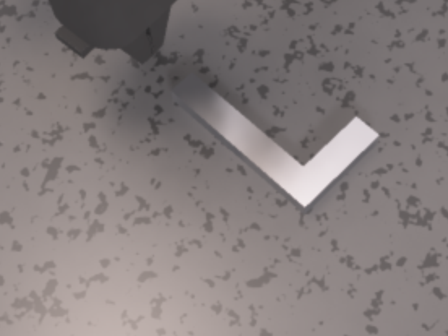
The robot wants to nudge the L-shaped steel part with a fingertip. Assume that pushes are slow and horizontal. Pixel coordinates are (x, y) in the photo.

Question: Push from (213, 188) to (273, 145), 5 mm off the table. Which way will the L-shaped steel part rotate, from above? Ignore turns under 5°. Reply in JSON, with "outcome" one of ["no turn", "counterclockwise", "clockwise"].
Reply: {"outcome": "no turn"}
